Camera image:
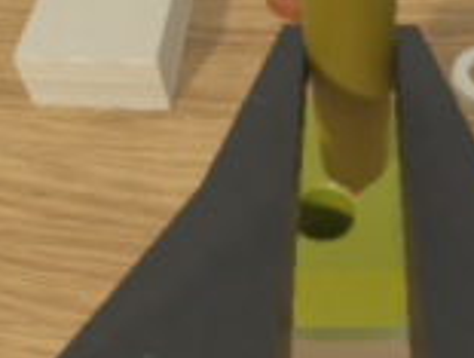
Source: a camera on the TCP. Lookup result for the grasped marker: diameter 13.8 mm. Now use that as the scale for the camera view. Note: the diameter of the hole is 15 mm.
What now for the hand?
Swing the grasped marker's top 11° farther from the camera, pivoting on its lower end. Move the grasped marker 8 mm left and 1 mm closer to the camera. Then slide it straight in.
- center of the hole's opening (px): (323, 211)
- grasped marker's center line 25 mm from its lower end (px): (354, 150)
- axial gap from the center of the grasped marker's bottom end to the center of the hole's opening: 7 mm
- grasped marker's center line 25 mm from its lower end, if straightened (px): (355, 131)
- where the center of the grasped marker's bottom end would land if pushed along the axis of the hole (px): (355, 208)
